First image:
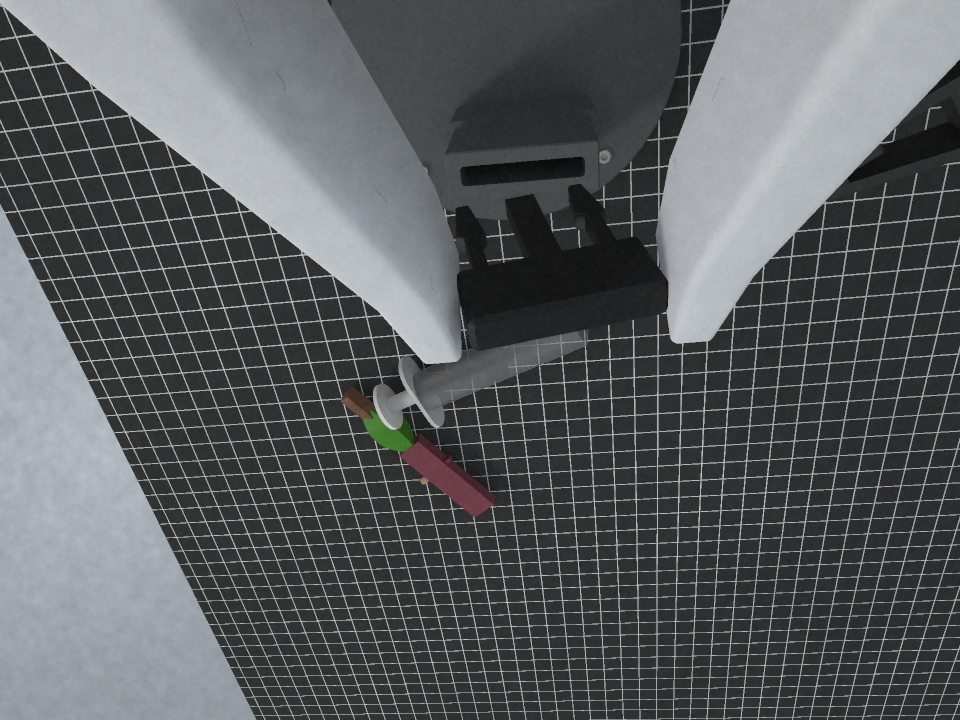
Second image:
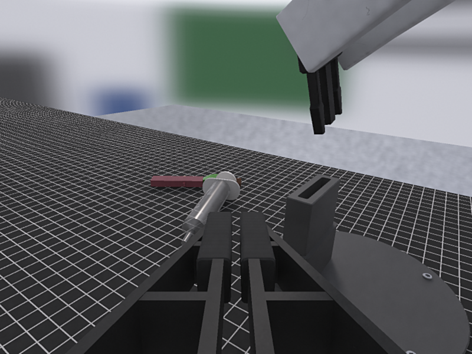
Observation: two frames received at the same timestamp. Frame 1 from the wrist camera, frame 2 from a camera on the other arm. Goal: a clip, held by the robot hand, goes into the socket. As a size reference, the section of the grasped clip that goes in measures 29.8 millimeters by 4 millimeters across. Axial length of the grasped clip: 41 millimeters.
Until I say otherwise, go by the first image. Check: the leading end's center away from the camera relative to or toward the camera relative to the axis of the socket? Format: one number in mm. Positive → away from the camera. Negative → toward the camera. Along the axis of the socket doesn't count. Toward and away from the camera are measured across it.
-2.1
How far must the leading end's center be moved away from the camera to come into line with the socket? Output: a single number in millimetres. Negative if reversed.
2.1
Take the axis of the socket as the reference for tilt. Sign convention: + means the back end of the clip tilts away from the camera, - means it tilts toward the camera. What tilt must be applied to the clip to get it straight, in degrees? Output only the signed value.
-8
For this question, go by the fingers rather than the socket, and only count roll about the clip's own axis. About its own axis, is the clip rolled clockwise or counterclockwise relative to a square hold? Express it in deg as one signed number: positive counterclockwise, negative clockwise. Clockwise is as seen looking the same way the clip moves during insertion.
-1
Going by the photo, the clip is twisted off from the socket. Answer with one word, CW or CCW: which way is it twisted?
CCW
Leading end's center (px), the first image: (519, 204)
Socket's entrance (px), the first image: (522, 171)
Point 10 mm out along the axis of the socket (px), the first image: (521, 183)
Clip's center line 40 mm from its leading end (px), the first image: (570, 315)
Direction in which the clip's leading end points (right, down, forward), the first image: [-0.16, -0.63, 0.76]
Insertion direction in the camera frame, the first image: [0.06, -0.52, 0.85]
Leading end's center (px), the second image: (328, 122)
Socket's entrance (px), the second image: (315, 187)
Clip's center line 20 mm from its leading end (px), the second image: (324, 76)
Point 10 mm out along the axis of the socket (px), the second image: (318, 167)
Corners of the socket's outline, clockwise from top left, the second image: (296, 196), (322, 176), (331, 179), (307, 199)
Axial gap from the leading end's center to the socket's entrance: 31.0 mm
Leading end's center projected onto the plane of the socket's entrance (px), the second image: (319, 188)
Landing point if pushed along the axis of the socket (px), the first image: (521, 163)
